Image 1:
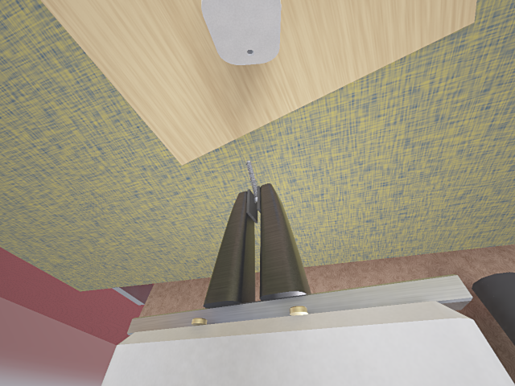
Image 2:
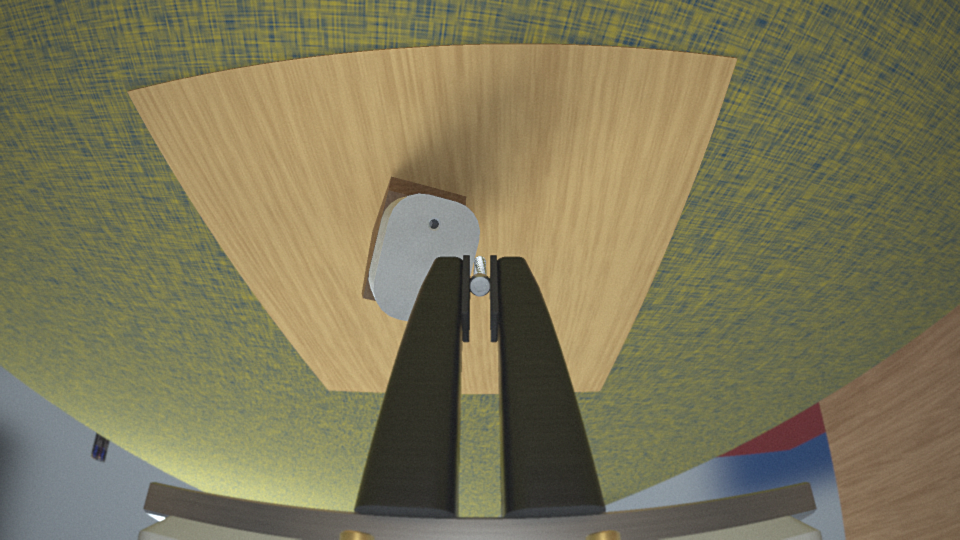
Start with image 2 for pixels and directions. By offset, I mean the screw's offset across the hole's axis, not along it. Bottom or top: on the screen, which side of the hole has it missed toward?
bottom
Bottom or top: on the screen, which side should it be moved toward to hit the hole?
top
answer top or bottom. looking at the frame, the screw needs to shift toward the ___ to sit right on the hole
top
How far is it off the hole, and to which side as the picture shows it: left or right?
1 mm to the left
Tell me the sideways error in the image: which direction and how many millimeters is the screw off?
Left, 1 mm
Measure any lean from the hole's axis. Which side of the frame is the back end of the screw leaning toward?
Left
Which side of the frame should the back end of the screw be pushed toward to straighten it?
Right
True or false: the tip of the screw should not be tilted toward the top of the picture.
True
